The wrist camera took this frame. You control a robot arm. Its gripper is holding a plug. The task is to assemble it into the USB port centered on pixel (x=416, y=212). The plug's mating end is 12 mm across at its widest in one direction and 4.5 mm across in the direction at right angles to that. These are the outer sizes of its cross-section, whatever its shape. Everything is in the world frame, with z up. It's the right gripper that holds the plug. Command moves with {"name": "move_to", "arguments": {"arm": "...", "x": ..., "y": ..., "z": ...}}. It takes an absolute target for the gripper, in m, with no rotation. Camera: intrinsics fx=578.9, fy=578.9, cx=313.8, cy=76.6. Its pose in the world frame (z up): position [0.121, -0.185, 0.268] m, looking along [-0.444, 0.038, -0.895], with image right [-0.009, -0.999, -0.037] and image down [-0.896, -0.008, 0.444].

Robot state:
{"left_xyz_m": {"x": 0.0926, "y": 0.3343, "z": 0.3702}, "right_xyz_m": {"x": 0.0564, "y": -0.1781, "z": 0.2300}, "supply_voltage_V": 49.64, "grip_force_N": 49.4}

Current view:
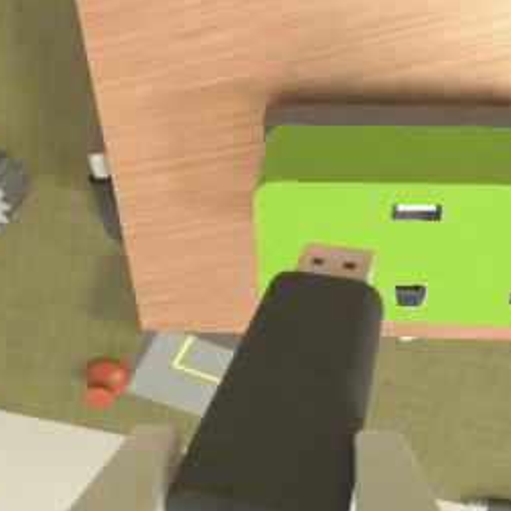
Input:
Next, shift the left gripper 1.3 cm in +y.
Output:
{"name": "move_to", "arguments": {"arm": "left", "x": 0.0926, "y": 0.3473, "z": 0.3702}}
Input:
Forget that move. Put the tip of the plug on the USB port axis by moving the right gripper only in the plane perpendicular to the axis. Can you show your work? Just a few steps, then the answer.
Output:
Now at {"x": 0.0564, "y": -0.1781, "z": 0.2300}
Move by {"x": -0.0236, "y": -0.0198, "z": 0.0000}
x: 0.0564 - 0.0236 = 0.0328
y: -0.1781 - 0.0198 = -0.1979
z: 0.2300 + 0.0000 = 0.2300
Answer: {"name": "move_to", "arguments": {"arm": "right", "x": 0.0328, "y": -0.1979, "z": 0.2300}}
